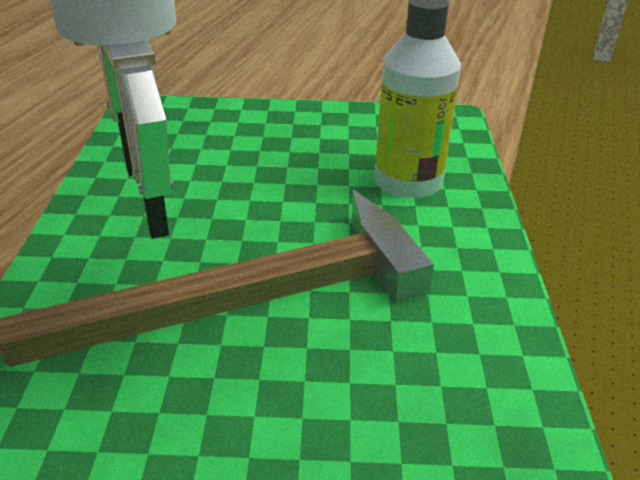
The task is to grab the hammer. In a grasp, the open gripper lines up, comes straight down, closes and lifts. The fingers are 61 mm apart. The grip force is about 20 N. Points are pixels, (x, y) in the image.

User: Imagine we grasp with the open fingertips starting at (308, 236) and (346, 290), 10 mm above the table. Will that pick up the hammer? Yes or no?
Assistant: Yes
